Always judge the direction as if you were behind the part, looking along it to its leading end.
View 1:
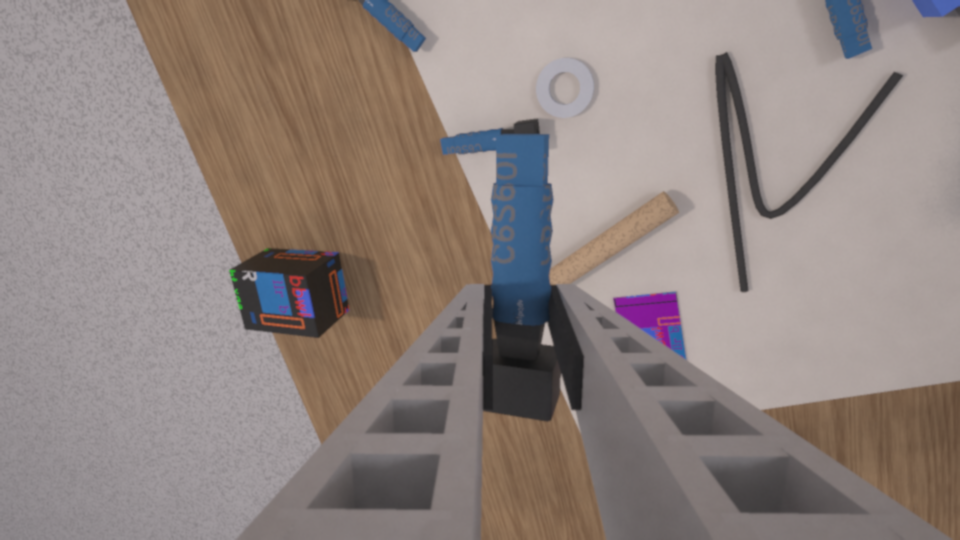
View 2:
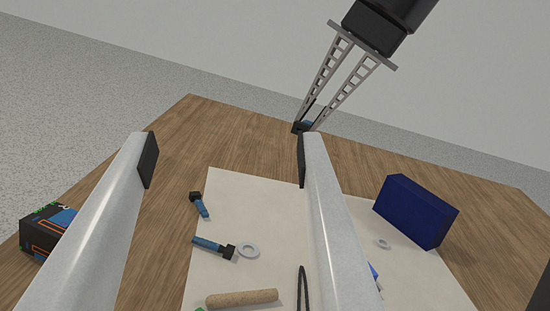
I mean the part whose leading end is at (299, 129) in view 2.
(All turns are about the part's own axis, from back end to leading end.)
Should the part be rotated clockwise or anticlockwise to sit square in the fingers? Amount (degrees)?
anticlockwise, 16 deg
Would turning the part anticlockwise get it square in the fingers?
yes
